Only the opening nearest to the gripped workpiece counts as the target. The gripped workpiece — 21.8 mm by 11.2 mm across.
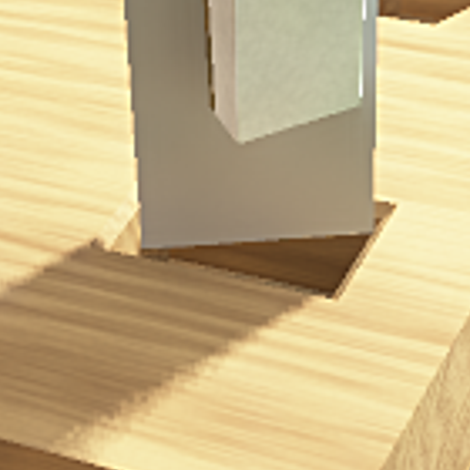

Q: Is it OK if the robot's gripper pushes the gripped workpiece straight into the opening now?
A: No. Swing the gripped workpiece's tail end 2° toward the viewer, pivoting on its bottom. Roll it 26° clockwise, as seen from its tail end. Move the gripped workpiece 1 mm to the left and 2 mm away from the viewer. Then guide it straight in.

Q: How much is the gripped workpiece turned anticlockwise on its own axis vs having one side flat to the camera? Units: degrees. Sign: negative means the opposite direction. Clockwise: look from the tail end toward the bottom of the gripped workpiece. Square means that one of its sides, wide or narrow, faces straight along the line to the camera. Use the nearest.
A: 2

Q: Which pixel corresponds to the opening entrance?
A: [243, 225]

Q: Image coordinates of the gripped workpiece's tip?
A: [254, 209]

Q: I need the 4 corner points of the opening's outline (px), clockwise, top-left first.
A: [162, 165], [382, 209], [330, 290], [106, 240]

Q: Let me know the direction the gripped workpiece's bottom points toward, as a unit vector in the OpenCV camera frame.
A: [0.14, 0.70, 0.70]

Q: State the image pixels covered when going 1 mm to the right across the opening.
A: 10.2

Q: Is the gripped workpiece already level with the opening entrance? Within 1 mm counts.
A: No

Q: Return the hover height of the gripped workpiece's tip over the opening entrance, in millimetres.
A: 3 mm

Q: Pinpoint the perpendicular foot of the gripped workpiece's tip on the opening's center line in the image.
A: [241, 199]

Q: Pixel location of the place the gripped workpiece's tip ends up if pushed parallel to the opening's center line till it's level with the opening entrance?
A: [255, 235]
